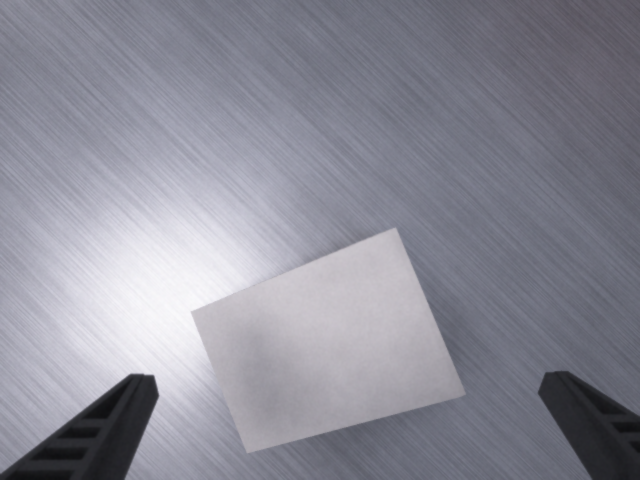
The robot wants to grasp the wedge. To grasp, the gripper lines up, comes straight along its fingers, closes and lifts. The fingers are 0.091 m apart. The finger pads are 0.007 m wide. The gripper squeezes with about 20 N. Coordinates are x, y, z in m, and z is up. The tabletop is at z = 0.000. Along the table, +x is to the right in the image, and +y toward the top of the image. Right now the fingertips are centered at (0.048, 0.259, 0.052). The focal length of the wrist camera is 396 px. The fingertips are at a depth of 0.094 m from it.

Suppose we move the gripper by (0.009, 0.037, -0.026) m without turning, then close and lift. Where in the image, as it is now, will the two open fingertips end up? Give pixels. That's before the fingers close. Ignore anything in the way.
(223, 234) and (518, 235)

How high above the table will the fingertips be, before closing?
0.027 m

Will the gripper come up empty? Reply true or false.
true

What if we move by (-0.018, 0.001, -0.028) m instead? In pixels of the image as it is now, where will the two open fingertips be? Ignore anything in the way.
(131, 352) and (429, 350)

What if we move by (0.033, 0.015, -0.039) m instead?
(301, 302) and (566, 301)

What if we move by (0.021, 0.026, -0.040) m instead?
(267, 267) and (532, 267)

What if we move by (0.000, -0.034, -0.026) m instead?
(189, 473) and (493, 469)

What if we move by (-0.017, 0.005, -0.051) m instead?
(164, 325) and (413, 324)

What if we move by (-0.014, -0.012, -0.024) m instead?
(139, 401) and (446, 398)
